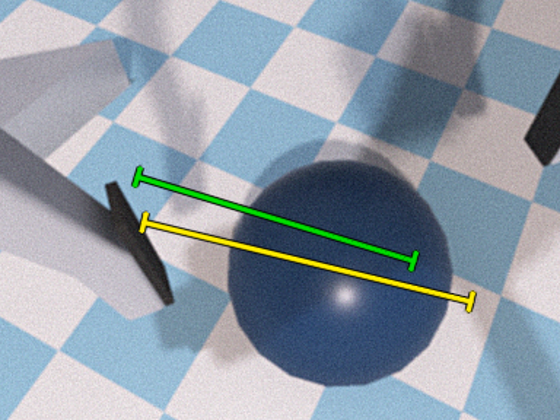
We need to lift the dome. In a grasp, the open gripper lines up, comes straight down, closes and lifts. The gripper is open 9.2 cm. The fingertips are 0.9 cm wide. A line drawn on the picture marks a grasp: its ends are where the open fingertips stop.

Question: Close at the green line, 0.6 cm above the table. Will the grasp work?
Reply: No.
